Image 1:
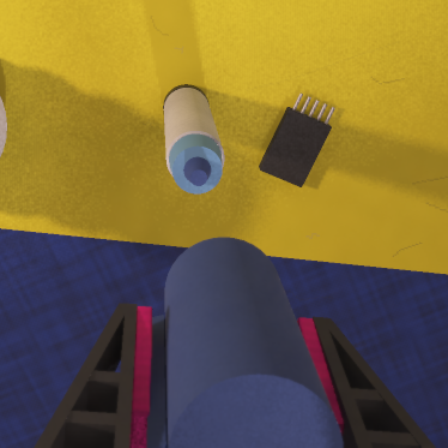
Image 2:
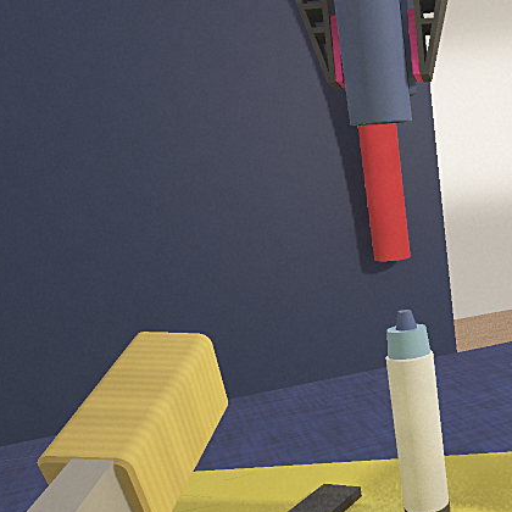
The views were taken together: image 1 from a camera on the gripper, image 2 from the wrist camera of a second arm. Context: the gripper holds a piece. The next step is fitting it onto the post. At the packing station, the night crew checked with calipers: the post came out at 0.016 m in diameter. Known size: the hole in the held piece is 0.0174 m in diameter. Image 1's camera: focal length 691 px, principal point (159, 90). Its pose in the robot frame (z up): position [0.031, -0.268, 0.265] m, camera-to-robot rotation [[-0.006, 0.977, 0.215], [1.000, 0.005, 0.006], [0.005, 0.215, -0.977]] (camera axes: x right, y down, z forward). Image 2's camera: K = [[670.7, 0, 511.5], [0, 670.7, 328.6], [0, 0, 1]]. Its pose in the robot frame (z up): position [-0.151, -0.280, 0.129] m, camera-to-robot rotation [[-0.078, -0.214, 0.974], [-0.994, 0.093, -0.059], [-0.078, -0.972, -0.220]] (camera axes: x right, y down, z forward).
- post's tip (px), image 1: (198, 178)
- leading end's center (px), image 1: (222, 291)
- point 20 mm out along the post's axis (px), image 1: (203, 205)
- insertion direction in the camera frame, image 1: [0.00, -0.22, 0.98]
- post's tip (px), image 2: (404, 311)
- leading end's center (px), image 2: (381, 123)
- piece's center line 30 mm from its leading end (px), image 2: (370, 29)
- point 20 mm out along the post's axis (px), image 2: (398, 257)
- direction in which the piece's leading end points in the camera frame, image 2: [0.07, 0.96, 0.27]
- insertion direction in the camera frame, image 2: [0.08, 0.97, 0.22]
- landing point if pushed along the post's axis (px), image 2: (403, 312)
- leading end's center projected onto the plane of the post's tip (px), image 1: (199, 170)

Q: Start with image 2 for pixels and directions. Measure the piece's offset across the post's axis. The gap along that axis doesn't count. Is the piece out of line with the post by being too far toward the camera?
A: Yes

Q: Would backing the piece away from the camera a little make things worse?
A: No

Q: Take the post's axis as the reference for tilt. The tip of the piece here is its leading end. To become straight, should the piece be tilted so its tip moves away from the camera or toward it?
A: It should be tilted so its tip moves toward the camera.

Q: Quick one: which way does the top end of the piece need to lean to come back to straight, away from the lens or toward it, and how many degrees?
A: Away from the lens, 3°

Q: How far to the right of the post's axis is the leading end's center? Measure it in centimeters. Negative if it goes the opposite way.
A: -0.04

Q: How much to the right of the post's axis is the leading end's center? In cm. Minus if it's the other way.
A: -0.04
